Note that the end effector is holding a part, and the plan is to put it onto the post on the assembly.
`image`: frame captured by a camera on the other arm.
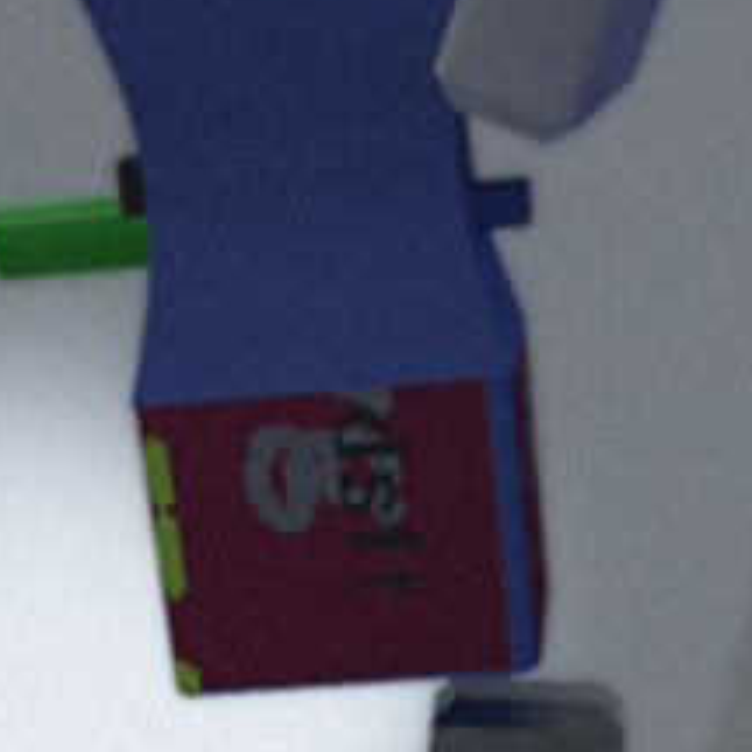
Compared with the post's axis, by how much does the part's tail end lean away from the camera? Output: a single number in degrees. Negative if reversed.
-1
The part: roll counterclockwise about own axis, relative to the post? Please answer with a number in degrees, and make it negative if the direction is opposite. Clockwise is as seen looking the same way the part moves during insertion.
-2
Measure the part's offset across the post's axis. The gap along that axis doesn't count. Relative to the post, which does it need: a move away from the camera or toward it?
toward
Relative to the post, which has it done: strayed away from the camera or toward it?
away
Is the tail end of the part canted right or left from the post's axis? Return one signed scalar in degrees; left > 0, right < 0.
8
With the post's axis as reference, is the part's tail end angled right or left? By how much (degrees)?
8° left
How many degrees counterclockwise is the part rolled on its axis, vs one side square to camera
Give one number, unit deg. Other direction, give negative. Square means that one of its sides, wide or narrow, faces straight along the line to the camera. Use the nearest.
-8
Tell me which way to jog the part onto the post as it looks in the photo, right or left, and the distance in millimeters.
Right, 7.8 millimeters
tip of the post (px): (528, 688)
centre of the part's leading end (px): (370, 643)
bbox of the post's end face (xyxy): [454, 675, 602, 702]
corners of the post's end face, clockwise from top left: (457, 675), (601, 681), (602, 702), (454, 696)
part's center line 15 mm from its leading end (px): (334, 339)
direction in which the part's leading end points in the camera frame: [0.10, 0.94, 0.33]
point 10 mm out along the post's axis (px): (537, 487)
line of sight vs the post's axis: 72°
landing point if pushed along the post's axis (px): (369, 676)
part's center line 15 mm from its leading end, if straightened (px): (377, 336)
